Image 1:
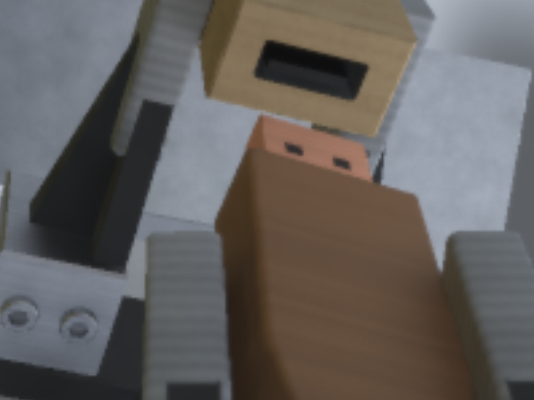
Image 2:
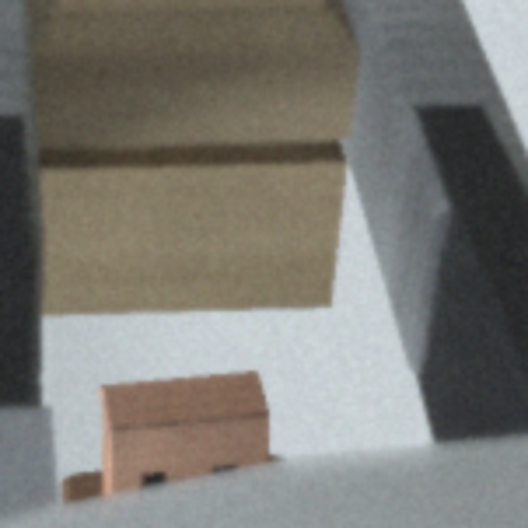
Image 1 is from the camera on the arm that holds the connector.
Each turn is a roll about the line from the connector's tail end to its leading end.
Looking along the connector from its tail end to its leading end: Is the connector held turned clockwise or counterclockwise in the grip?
Clockwise

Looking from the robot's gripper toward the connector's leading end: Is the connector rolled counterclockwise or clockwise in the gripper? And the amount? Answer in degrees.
Clockwise, 19°

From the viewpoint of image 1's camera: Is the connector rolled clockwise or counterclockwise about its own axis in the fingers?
Clockwise

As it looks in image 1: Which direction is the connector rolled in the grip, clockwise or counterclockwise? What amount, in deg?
Clockwise, 19°
